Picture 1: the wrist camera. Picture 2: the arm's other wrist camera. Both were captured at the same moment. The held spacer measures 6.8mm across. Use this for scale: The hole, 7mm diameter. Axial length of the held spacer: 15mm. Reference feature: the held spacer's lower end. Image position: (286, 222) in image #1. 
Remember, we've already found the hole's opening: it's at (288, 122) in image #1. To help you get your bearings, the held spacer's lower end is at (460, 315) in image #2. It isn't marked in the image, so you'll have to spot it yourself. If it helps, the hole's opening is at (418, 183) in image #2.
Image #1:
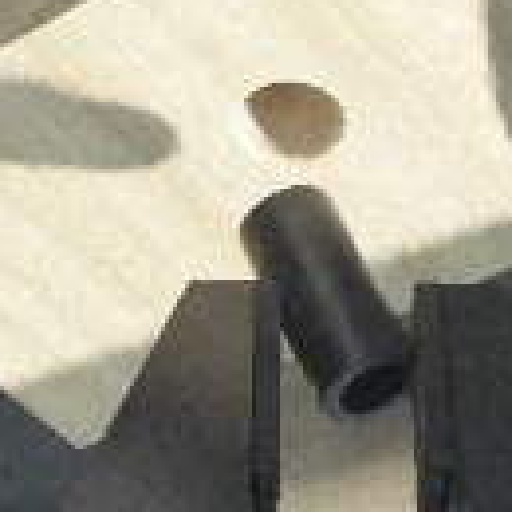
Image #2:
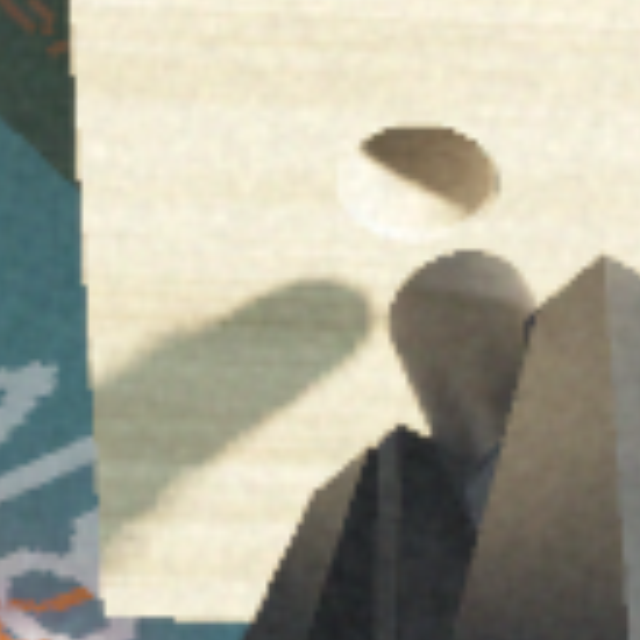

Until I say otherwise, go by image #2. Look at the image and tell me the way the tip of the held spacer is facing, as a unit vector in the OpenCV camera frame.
[-0.22, -0.51, 0.83]
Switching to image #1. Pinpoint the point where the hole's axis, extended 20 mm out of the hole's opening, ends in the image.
(286, 351)
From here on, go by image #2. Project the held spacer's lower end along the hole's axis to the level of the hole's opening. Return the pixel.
(460, 208)
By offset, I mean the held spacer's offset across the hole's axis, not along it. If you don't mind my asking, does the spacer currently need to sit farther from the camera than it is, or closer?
closer
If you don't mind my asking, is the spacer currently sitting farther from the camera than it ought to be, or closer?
farther
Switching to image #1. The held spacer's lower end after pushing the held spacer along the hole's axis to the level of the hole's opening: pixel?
(287, 150)
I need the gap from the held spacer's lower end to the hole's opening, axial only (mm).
6.9 mm
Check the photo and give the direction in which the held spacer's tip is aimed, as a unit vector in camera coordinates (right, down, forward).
[-0.35, -0.71, 0.61]
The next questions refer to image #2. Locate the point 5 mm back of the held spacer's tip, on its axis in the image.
(487, 372)
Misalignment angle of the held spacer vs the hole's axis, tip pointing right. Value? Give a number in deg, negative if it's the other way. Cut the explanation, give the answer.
-13.7
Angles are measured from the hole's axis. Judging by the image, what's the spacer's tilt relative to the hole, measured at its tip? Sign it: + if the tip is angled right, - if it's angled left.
-13.7°
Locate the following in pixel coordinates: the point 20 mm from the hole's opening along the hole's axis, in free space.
(413, 520)
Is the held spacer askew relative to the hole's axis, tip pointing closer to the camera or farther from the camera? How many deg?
farther, 16.5°
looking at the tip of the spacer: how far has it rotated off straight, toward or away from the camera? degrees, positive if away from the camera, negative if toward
+16.5°
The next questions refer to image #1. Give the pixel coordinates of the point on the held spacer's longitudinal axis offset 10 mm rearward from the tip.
(343, 333)
